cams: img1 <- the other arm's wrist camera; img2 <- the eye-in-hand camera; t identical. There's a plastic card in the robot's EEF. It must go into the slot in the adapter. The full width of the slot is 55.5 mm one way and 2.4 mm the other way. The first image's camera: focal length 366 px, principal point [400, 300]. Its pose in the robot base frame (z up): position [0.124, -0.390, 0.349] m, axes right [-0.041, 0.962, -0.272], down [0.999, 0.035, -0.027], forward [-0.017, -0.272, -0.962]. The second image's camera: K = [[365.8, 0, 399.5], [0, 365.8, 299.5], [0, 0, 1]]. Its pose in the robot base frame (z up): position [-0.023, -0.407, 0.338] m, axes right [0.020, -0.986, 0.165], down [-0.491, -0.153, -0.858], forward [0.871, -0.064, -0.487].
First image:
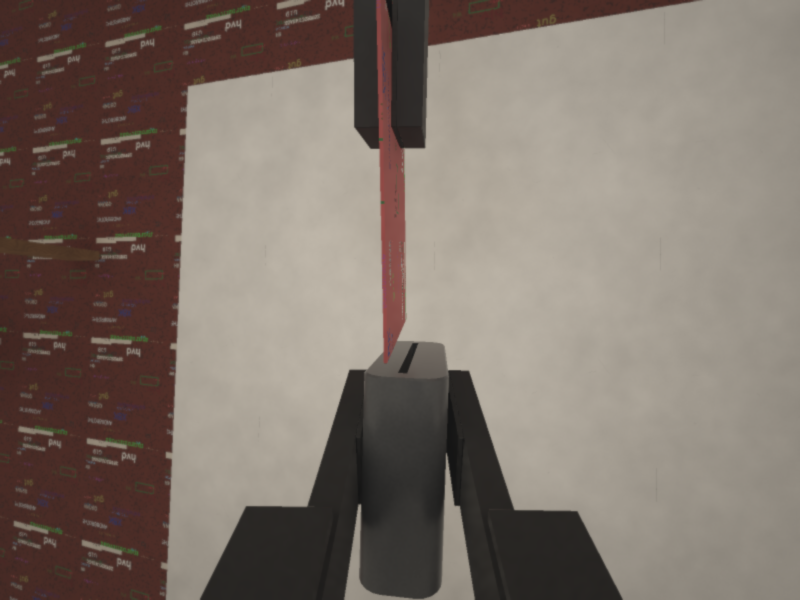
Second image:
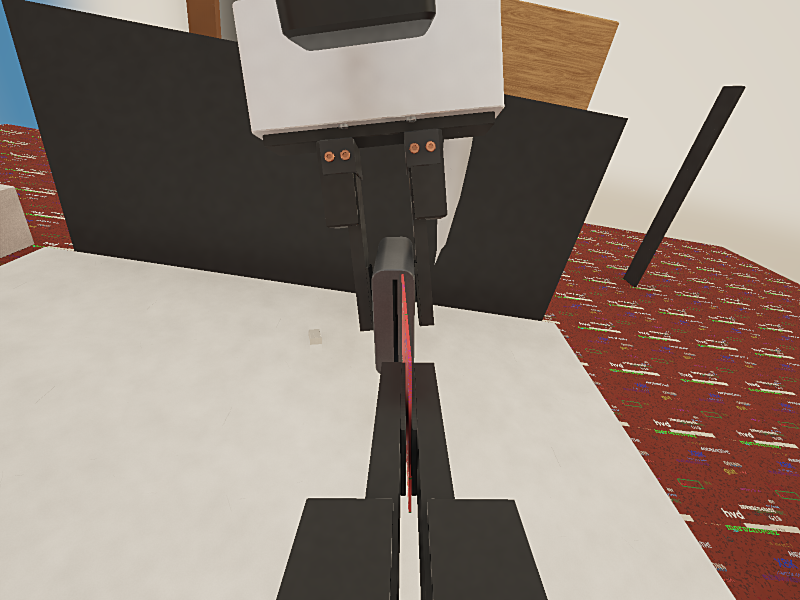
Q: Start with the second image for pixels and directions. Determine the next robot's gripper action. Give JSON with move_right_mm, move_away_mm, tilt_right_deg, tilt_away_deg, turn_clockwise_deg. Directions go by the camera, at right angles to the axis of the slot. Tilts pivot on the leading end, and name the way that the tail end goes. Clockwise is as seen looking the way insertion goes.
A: {"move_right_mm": -3.8, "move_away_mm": 5.3, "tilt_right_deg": -1, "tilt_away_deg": 7, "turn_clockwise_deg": 0}
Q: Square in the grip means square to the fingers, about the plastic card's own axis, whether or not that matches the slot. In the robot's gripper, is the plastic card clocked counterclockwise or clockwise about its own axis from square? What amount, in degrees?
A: 0°
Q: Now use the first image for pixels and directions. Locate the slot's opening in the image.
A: [410, 354]
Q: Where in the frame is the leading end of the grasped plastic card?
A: [397, 336]
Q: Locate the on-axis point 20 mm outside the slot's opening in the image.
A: [412, 294]
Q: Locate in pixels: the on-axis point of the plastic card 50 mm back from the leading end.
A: [395, 174]
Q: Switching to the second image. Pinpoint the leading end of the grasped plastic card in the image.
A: [402, 325]
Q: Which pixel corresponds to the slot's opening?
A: [395, 327]
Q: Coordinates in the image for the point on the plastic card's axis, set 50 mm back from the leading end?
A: [406, 377]
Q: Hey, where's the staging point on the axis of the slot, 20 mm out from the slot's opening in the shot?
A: [394, 348]
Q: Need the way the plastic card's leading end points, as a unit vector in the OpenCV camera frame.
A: [-0.02, -0.34, 0.94]
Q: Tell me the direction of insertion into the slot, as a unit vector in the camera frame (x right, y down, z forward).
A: [0.01, -0.45, 0.89]
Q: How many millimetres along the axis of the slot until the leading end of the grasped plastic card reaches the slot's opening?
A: 6.5 mm
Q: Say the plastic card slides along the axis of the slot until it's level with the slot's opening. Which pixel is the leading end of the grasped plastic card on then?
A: [402, 318]
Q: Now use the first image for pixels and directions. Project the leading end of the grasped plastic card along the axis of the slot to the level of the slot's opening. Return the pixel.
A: [397, 356]
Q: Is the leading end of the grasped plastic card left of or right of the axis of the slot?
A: left
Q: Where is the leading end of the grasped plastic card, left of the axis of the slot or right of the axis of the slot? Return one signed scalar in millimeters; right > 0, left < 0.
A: -4.4
